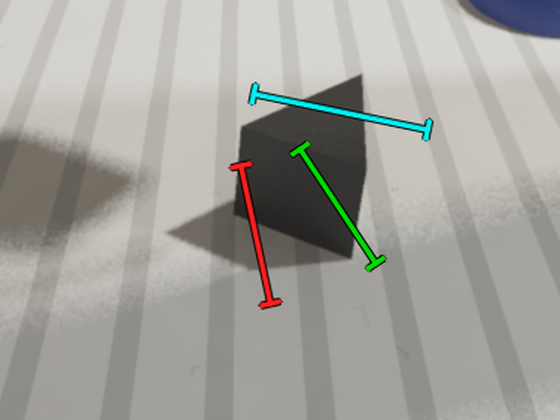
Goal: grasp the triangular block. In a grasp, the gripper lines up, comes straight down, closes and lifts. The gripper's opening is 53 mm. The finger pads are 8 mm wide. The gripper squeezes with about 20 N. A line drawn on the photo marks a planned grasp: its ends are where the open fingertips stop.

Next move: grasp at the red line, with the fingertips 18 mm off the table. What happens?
A finger hits the triangular block on the way in.
